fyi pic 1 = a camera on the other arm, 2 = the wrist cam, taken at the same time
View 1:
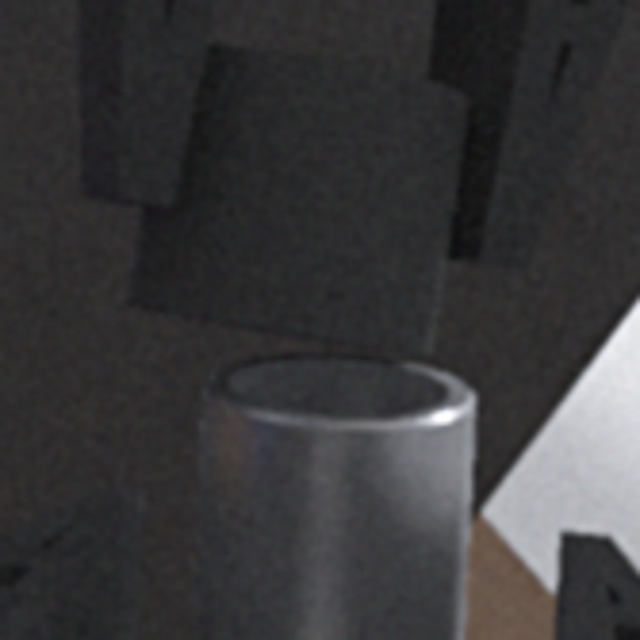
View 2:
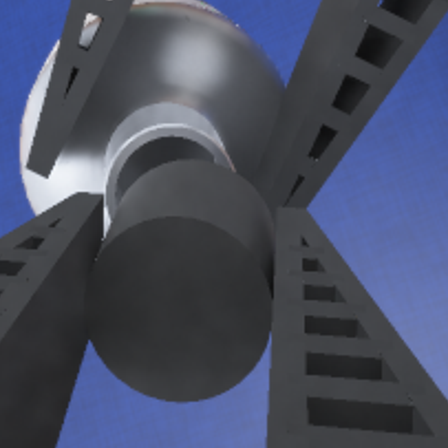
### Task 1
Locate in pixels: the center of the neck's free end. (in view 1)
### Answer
(340, 385)

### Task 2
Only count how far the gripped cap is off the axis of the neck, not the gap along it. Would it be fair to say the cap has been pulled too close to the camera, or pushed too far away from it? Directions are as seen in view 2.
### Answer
pushed

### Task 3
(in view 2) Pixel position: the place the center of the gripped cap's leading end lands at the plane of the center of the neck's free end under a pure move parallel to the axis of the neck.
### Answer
(192, 234)

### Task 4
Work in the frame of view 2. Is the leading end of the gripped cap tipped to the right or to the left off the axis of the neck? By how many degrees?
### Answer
12° right

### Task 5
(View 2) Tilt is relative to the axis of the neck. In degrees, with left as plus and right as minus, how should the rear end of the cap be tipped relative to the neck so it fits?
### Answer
-12°

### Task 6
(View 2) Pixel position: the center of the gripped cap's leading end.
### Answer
(193, 240)

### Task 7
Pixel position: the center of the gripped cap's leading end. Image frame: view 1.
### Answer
(277, 330)

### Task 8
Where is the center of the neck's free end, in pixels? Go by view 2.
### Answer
(170, 193)

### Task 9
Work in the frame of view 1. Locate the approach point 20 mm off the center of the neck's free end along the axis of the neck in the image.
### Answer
(353, 123)

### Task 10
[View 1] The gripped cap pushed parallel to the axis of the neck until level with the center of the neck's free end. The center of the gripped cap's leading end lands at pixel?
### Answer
(275, 367)

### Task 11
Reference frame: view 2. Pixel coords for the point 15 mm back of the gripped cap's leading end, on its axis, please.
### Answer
(182, 289)

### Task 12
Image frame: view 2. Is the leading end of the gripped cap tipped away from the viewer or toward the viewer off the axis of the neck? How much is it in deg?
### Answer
6° toward

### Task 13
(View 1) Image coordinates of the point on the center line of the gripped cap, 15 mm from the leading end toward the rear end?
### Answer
(309, 142)

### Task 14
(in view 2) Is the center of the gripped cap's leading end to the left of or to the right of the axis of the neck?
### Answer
right

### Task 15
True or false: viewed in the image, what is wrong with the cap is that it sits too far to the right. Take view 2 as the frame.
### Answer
True

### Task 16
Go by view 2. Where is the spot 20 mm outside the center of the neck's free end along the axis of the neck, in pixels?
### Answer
(178, 230)

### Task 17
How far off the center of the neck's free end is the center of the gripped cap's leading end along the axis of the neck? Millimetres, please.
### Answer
2.9 mm

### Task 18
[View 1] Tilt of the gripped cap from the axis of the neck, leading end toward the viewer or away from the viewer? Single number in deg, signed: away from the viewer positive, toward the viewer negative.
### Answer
-11
